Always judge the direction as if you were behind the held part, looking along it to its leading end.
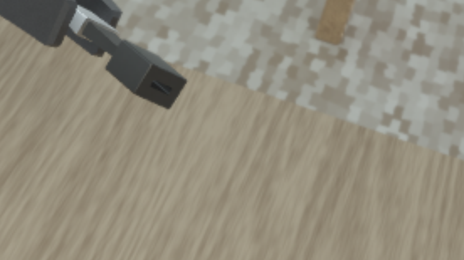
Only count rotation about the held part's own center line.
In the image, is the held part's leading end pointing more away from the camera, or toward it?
Toward
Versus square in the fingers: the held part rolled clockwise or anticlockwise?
Anticlockwise
